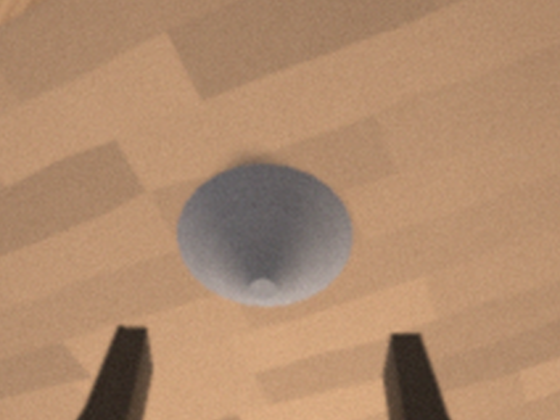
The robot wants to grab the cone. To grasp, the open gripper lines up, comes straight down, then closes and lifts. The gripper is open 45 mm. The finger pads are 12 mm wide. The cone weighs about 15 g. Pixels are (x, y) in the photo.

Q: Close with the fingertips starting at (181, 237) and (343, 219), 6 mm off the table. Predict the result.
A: It slips out of the fingers as they lift.
